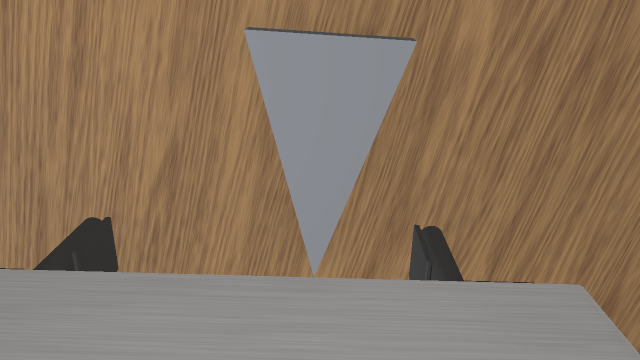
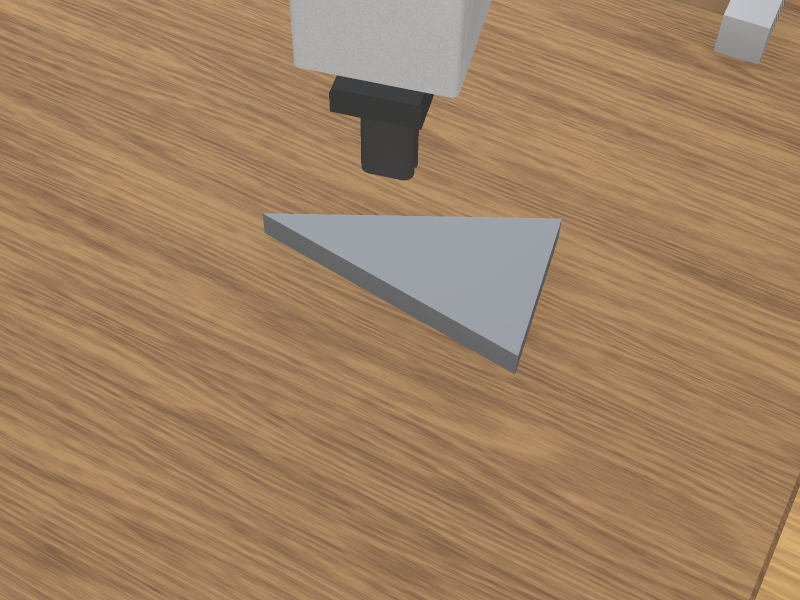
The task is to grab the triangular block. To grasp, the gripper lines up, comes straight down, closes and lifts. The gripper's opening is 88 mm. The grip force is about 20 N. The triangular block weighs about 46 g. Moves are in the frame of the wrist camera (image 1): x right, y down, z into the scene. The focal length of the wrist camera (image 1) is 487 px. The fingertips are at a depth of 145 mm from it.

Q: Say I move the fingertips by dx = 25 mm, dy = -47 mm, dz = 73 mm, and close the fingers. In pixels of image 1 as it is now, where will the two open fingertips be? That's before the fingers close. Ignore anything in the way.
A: (240, 118) and (437, 122)

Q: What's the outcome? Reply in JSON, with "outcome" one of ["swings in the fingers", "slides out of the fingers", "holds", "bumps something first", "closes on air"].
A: {"outcome": "holds"}

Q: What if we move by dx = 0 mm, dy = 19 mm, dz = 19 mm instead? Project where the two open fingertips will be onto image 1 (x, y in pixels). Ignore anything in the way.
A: (139, 291) and (400, 298)

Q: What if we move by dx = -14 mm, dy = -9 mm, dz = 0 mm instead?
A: (69, 212) and (365, 220)

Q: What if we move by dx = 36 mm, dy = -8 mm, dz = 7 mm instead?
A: (240, 214) and (524, 221)

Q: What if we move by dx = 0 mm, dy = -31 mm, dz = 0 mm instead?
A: (115, 138) and (411, 145)

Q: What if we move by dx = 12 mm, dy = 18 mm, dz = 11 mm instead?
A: (168, 295) and (443, 302)

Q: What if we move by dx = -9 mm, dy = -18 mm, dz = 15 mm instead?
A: (106, 181) and (374, 188)

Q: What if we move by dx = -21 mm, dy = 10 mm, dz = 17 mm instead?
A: (74, 265) and (339, 272)
